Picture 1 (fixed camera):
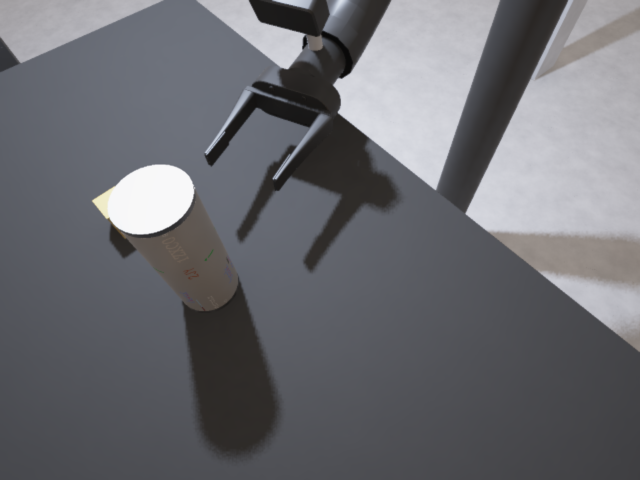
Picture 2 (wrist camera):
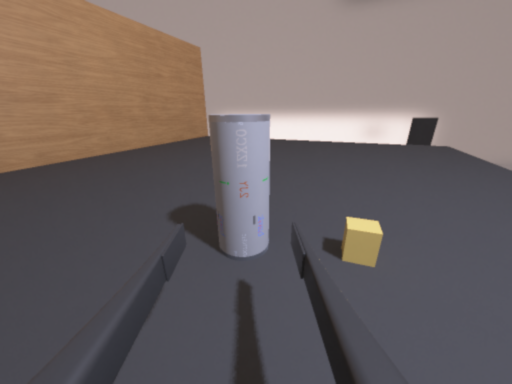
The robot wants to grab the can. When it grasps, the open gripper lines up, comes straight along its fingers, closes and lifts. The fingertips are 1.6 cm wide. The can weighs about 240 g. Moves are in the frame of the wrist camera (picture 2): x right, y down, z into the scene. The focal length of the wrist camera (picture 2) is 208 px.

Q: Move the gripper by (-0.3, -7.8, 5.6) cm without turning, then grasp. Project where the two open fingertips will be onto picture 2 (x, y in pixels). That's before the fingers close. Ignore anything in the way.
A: (203, 132) and (277, 131)

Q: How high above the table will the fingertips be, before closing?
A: 11.9 cm

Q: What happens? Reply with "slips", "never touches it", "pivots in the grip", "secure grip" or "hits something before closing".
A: secure grip
